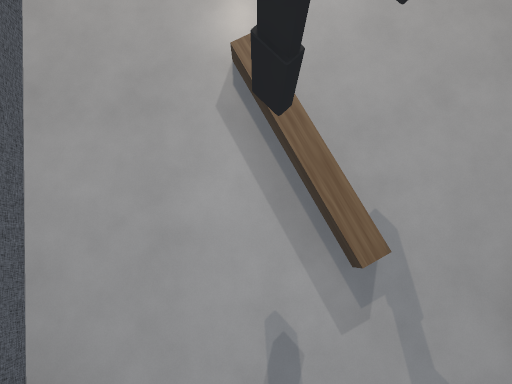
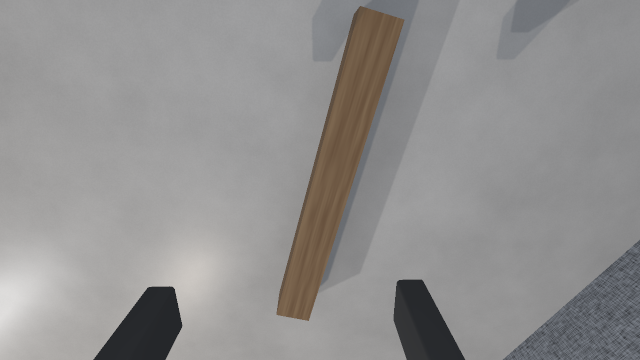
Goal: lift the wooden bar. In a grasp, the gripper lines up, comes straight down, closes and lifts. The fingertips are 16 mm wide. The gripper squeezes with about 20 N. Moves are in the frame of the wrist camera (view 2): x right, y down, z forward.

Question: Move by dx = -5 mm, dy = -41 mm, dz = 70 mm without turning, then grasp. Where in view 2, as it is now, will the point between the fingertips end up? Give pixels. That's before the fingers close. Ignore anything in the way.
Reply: (292, 185)

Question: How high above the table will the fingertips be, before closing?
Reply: 14 mm

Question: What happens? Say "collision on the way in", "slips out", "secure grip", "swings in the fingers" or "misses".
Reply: secure grip

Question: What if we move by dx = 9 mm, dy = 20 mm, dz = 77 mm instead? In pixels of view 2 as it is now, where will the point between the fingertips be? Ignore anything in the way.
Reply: (316, 285)

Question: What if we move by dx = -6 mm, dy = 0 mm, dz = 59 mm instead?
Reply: (289, 260)

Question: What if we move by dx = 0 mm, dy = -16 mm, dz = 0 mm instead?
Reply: (287, 260)

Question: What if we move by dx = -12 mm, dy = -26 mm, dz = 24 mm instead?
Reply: (267, 222)

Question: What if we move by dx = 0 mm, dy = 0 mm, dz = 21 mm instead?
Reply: (292, 283)

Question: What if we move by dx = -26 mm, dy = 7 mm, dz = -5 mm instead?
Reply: (210, 330)
